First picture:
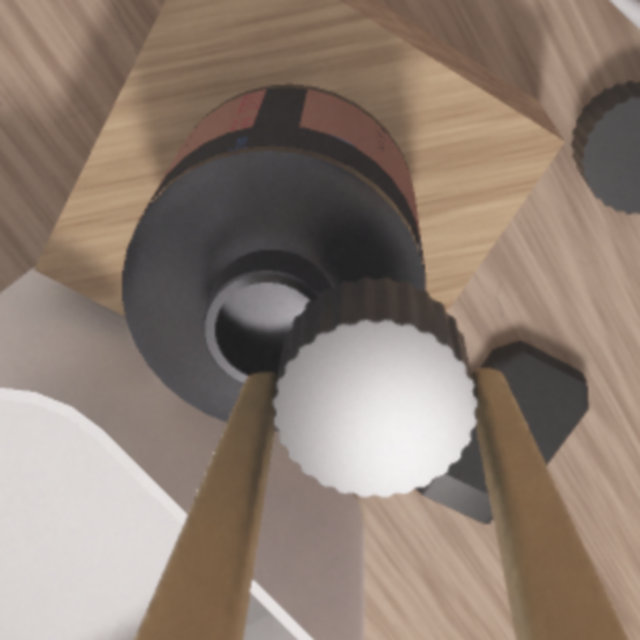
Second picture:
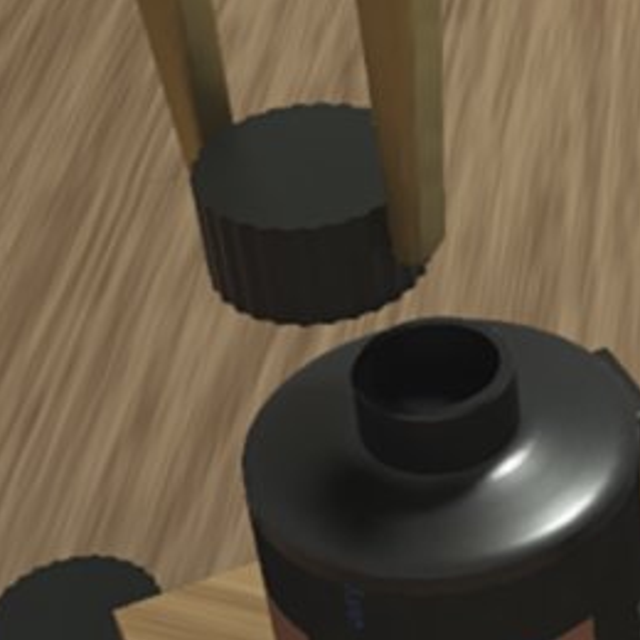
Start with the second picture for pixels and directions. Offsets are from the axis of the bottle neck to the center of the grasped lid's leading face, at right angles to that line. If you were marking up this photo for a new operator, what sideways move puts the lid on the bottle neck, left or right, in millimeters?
Right, 12.1 mm
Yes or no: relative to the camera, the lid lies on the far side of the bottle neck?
Yes
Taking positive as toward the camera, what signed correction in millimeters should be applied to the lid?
+11.9 mm
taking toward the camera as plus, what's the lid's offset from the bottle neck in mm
-11.9 mm
